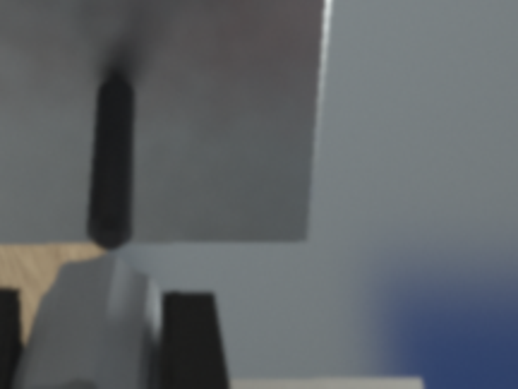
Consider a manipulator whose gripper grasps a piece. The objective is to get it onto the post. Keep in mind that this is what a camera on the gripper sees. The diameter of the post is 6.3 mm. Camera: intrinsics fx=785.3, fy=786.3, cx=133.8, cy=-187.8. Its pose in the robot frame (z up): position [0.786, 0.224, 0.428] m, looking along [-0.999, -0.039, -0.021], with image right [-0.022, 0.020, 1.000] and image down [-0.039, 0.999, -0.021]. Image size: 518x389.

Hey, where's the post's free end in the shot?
(109, 240)

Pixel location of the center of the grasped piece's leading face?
(103, 313)

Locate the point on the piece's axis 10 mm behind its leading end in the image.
(90, 375)

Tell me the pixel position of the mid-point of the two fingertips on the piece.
(91, 344)

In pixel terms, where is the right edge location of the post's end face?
(123, 241)

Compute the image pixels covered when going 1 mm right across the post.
7.6

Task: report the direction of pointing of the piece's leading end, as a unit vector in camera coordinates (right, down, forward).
[0.10, -0.04, 0.99]

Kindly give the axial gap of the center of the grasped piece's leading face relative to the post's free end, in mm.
8 mm

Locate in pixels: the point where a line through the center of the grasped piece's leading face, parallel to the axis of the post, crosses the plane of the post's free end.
(106, 251)

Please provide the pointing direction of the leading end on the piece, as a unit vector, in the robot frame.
[-0.99, -0.08, 0.08]

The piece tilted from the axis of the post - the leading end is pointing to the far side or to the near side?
Far side

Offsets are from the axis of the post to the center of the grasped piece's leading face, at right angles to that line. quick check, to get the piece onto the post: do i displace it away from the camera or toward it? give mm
toward the camera, 2 mm

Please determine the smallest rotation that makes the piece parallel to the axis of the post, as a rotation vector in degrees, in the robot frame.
[2, -4, 21]

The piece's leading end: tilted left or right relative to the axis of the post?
Right

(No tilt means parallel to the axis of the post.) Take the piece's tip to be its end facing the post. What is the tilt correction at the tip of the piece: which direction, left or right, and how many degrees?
Left, 6°

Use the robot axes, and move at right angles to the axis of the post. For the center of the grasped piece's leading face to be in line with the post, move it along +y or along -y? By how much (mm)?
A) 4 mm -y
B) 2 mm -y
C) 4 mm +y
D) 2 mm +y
B

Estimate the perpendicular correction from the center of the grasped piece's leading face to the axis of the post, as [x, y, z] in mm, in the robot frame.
[0.9, -1.8, 0.5]

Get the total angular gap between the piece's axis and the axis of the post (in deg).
21°

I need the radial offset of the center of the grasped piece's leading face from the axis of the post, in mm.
2 mm
